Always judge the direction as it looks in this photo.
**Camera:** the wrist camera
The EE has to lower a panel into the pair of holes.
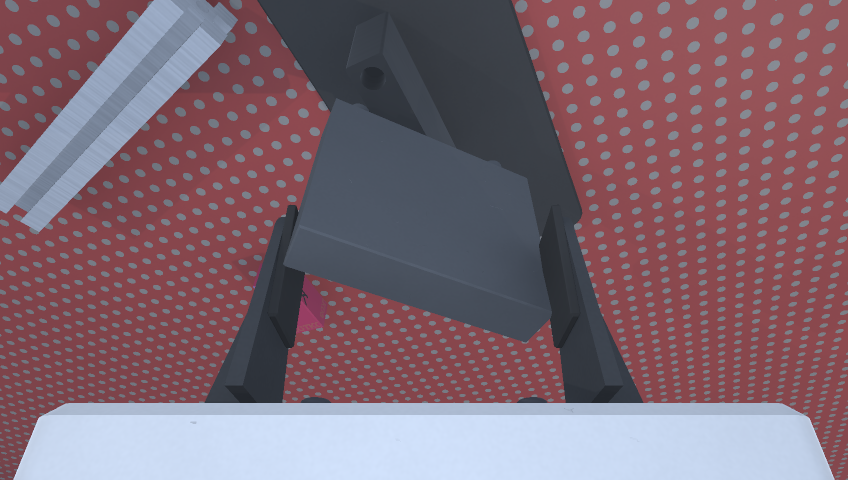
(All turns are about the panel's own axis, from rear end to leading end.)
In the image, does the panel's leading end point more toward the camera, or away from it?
away

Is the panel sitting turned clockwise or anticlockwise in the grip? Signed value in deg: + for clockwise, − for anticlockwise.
25.2

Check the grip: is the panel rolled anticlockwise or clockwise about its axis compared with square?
clockwise
